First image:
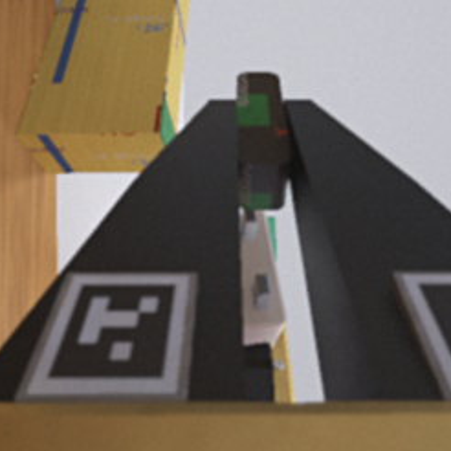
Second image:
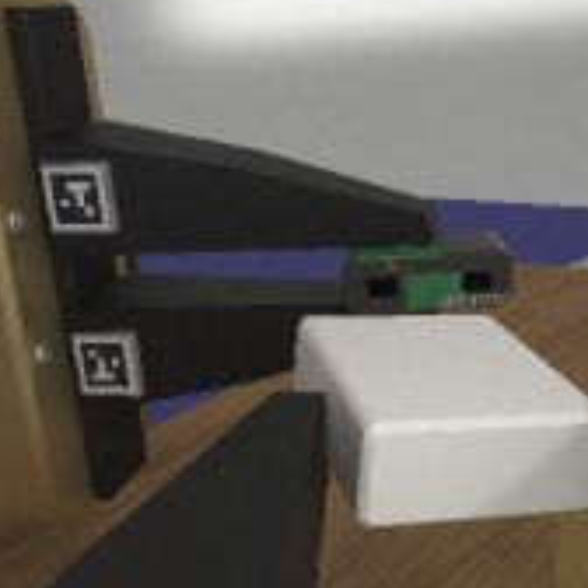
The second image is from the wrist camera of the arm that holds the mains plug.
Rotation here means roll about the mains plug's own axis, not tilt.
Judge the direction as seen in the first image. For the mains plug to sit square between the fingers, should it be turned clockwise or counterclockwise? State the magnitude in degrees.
7° clockwise
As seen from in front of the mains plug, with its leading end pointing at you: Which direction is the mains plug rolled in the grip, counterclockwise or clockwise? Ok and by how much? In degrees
7° counterclockwise
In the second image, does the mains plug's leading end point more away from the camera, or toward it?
away
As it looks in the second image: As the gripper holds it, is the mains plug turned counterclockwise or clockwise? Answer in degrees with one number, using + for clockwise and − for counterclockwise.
7
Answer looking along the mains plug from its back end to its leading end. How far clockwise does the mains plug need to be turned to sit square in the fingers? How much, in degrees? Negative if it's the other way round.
-7
